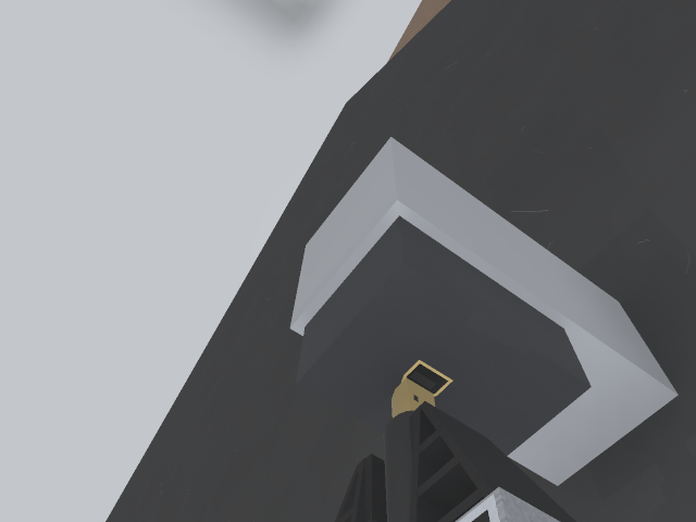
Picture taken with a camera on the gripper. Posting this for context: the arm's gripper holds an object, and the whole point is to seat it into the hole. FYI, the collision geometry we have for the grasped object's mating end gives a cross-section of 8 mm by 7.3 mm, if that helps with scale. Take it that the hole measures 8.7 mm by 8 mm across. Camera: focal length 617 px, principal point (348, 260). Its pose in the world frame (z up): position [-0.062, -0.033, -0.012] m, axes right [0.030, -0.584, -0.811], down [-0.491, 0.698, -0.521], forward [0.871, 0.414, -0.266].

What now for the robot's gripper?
Shift the object 3 mm right and 2 mm to the near side. Then guide it straight in.

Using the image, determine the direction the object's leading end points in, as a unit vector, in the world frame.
[1.00, 0.02, 0.00]

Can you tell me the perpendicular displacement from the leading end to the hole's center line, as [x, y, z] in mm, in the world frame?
[0.0, -3.7, -1.1]

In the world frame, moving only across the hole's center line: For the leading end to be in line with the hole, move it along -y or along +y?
-y
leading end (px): (410, 395)
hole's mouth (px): (423, 382)
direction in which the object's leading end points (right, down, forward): [0.02, -0.48, 0.88]
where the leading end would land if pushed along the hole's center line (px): (409, 390)
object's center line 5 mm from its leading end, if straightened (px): (411, 409)
